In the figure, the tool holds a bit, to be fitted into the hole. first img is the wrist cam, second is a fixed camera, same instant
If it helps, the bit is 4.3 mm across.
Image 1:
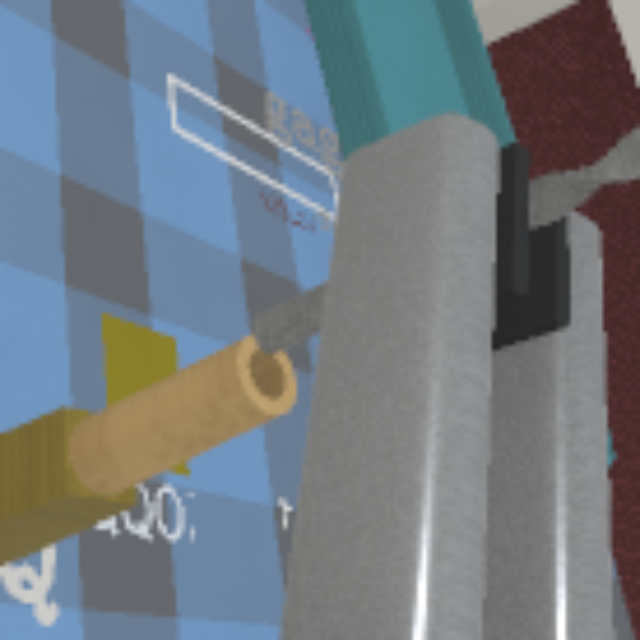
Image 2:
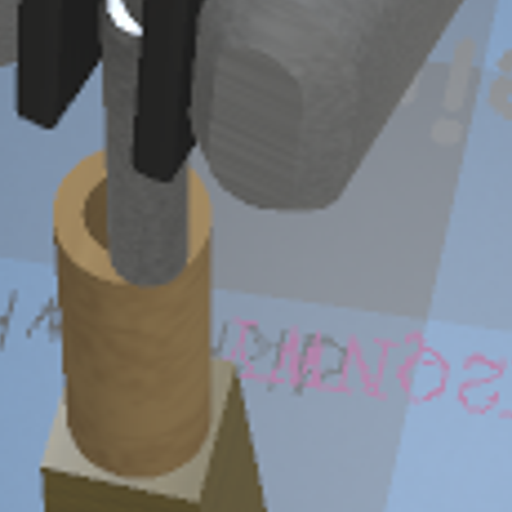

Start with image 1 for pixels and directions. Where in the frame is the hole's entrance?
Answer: (267, 374)

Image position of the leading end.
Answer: (263, 335)

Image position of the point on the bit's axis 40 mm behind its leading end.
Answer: (602, 171)

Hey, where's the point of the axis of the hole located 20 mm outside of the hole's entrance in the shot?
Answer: (425, 296)

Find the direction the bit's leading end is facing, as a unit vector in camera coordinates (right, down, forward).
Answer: [-0.81, 0.44, 0.38]

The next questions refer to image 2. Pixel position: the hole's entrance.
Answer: (132, 213)

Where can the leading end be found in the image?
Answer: (148, 256)

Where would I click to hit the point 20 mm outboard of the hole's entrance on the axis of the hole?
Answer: (125, 13)

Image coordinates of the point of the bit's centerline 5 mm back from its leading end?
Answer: (147, 208)

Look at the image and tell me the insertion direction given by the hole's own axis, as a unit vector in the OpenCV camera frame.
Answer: [-0.08, 0.36, 0.93]

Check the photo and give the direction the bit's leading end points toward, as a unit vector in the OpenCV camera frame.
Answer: [-0.08, 0.37, 0.92]

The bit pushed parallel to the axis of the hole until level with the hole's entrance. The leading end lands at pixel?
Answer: (149, 270)

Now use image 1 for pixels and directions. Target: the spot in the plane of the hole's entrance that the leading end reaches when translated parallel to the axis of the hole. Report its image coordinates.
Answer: (252, 341)

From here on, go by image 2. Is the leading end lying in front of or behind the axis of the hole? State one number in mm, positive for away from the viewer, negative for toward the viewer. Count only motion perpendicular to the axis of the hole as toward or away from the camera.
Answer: -3.5

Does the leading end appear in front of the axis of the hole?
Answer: yes

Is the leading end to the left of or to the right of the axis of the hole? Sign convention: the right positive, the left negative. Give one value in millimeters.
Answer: 0.8

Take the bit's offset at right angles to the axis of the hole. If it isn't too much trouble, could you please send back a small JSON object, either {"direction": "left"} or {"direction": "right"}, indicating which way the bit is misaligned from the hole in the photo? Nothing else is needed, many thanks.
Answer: {"direction": "right"}
